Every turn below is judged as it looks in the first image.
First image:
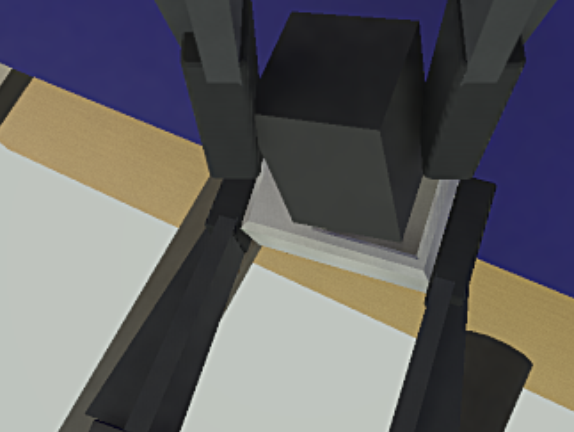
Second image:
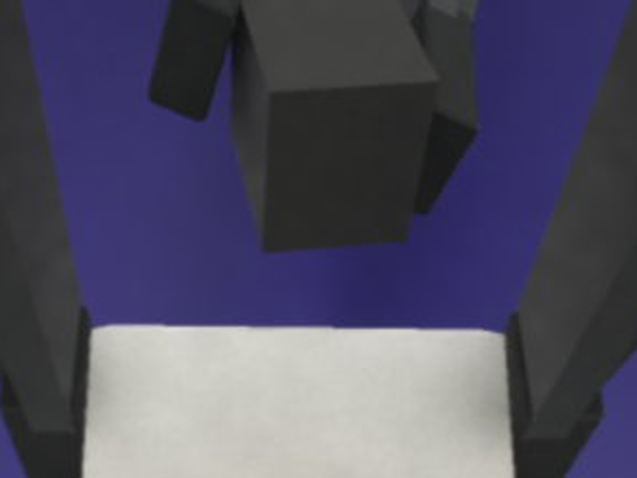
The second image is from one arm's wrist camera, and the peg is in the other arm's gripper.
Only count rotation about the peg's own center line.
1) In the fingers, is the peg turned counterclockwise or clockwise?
clockwise
